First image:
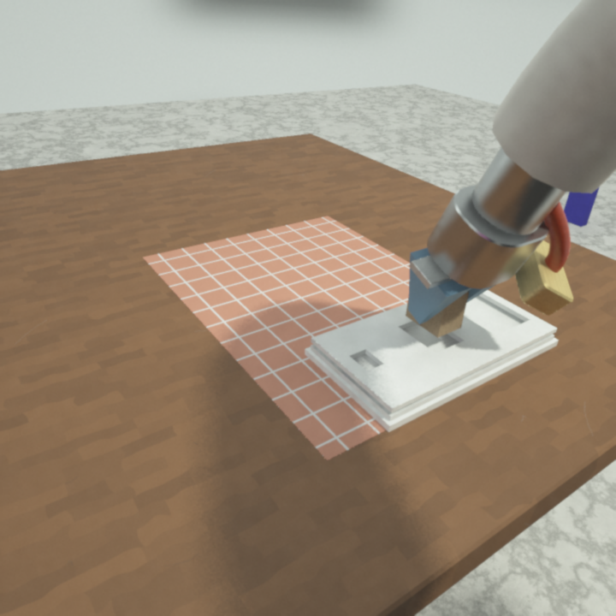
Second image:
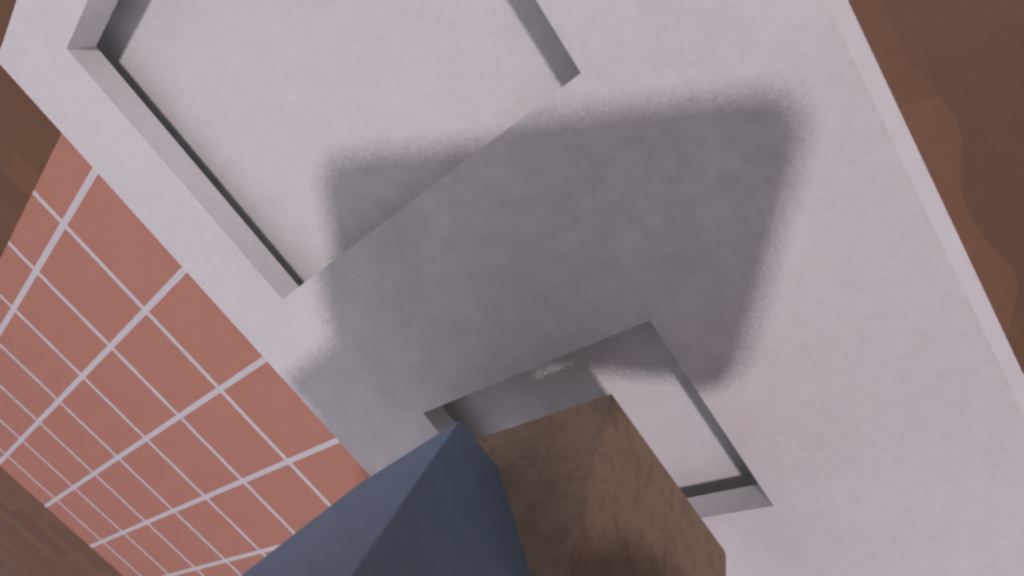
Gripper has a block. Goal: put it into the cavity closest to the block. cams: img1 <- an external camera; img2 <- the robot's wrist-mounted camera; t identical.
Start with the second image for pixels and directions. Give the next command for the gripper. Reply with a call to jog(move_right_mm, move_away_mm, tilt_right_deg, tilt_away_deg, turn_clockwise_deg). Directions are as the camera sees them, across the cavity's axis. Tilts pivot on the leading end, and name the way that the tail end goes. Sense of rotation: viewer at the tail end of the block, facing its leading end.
jog(2.2, 0.1, 0, 0, 0)
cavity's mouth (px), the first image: (430, 333)
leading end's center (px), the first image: (432, 321)
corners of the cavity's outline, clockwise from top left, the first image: (398, 326), (426, 315), (464, 340), (435, 353)
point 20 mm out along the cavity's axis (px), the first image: (434, 313)
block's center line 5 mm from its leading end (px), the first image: (433, 316)
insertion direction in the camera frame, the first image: [-0.05, 0.86, 0.51]
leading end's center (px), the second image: (550, 502)
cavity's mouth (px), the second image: (580, 454)
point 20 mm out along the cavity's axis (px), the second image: (546, 570)
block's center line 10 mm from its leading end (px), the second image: (529, 566)
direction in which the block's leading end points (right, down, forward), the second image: [0.33, -0.47, 0.82]
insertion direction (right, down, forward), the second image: [0.33, -0.47, 0.82]
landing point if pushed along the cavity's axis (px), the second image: (567, 449)
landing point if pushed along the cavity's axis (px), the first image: (430, 332)
